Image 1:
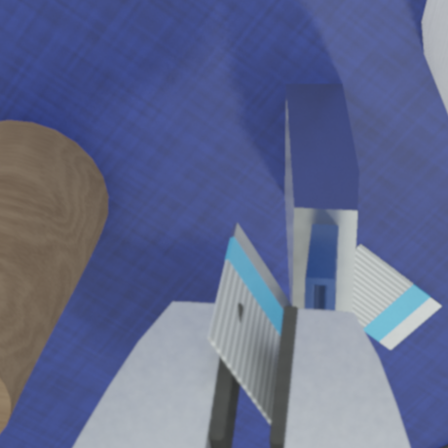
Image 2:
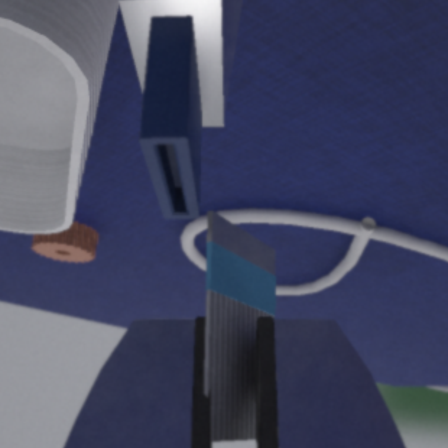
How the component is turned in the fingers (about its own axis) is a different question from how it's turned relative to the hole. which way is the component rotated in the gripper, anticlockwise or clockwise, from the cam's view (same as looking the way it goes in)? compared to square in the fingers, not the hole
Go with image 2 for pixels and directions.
anticlockwise
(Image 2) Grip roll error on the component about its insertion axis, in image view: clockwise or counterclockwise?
counterclockwise
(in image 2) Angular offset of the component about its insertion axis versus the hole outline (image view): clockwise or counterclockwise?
counterclockwise
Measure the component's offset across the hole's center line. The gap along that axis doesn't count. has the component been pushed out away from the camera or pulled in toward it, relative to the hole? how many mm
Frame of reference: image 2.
pushed out away from the camera, 12.8 mm
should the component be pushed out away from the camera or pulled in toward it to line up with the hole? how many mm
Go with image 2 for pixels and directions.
pulled in toward the camera, 12.8 mm
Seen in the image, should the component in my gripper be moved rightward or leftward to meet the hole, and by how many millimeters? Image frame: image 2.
Leftward, 9.0 mm
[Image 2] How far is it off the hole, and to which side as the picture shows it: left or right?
9.0 mm to the right
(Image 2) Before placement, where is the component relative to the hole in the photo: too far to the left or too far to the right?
It's too far to the right.
